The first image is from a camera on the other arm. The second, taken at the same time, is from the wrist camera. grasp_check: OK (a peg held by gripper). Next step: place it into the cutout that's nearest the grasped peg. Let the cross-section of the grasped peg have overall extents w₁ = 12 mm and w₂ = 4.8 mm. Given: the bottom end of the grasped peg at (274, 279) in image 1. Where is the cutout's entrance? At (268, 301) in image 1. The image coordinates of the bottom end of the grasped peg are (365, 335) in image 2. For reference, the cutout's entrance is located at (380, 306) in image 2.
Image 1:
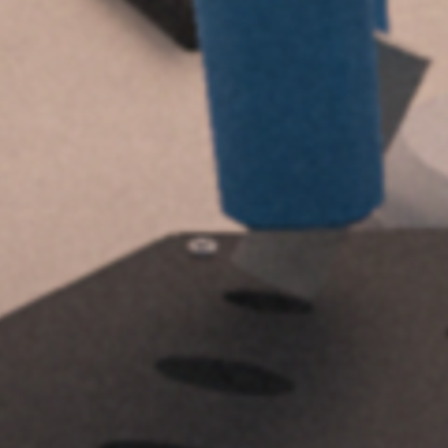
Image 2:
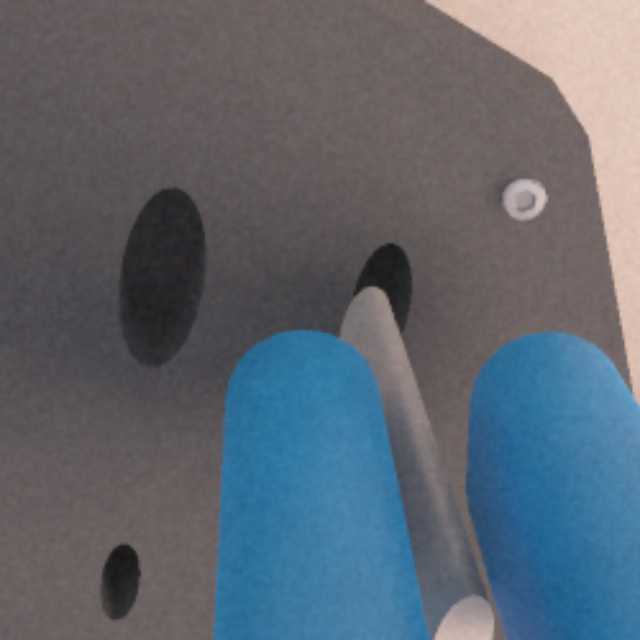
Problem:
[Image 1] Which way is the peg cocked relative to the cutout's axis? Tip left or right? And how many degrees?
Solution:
left, 21 deg

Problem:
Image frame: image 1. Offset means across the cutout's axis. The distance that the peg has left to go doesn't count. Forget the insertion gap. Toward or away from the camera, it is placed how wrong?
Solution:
Too much toward the camera

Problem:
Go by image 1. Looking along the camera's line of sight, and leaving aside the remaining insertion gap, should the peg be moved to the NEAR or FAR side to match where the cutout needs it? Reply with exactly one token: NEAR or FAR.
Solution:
FAR

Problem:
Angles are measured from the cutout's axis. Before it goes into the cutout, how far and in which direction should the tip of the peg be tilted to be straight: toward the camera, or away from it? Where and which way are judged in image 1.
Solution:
7° away from the camera

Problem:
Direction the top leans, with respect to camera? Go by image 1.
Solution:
Away from the camera.

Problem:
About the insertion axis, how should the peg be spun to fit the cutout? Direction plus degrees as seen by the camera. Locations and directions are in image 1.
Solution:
CW 8°

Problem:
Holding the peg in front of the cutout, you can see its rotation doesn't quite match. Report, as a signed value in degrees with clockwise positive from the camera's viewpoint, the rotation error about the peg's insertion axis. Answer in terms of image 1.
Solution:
-8 degrees
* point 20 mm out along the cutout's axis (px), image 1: (275, 162)
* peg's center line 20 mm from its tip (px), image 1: (339, 142)
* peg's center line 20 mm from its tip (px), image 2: (418, 504)
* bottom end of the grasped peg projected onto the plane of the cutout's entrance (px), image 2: (361, 315)
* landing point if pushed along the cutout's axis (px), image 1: (273, 308)
